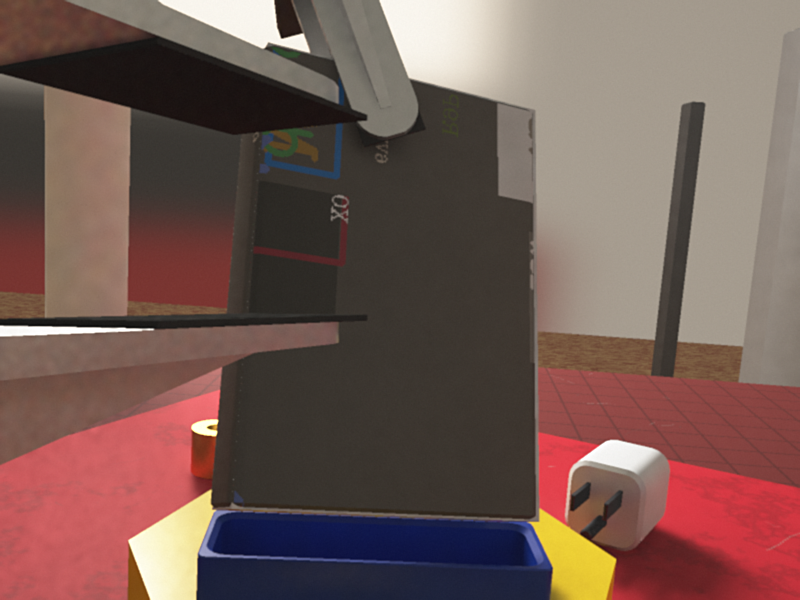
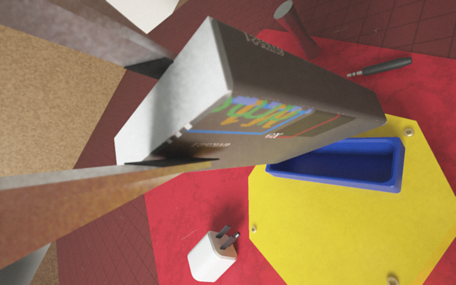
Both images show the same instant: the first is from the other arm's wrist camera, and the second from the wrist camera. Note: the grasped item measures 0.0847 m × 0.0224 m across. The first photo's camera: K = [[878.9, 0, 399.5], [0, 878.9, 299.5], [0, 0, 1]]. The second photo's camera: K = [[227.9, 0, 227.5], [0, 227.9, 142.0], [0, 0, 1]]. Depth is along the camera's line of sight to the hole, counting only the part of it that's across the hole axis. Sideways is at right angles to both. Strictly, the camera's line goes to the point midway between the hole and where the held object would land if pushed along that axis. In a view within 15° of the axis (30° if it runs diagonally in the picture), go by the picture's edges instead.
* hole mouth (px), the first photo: x=376, y=537
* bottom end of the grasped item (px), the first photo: x=379, y=515
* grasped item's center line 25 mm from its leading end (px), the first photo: x=382, y=419
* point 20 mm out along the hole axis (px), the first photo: x=380, y=468
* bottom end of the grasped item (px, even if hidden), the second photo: x=316, y=132
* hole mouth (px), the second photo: x=319, y=157
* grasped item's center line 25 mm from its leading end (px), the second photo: x=297, y=131
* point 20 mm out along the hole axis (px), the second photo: x=306, y=146
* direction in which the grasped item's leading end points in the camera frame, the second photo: [0.75, 0.00, 0.66]
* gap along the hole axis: 12 mm
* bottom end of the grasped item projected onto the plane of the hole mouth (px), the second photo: x=323, y=139
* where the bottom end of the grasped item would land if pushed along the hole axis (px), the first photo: x=376, y=560
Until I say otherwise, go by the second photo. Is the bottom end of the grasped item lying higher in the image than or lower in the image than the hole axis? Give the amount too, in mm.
11 mm higher
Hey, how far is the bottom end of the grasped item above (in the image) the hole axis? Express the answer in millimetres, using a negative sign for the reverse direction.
+11
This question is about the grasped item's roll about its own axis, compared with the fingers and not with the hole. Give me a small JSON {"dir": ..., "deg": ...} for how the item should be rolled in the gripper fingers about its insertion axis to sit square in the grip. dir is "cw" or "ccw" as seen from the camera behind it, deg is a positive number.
{"dir": "cw", "deg": 20}
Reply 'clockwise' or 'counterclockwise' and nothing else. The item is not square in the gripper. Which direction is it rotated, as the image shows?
counterclockwise
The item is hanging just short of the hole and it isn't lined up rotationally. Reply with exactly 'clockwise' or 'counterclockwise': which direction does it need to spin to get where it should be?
clockwise
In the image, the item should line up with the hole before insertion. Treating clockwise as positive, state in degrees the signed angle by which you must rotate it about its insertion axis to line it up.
+20°
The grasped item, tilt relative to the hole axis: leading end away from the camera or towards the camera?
away
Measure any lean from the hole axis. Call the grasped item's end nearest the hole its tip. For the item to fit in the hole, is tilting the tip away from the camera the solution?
No
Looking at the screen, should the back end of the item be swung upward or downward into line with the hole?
upward
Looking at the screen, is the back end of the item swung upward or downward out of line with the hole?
downward
